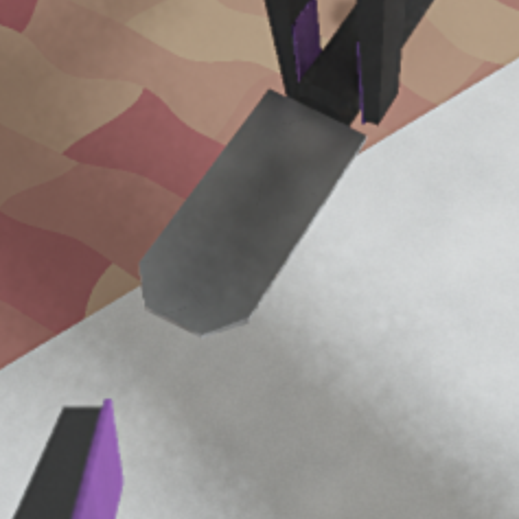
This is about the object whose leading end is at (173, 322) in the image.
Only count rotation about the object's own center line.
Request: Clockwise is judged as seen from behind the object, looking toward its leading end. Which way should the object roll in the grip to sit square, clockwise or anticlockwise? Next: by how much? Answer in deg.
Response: clockwise, 13.3°
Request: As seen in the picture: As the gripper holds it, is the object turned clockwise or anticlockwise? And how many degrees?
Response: clockwise, 13.3°
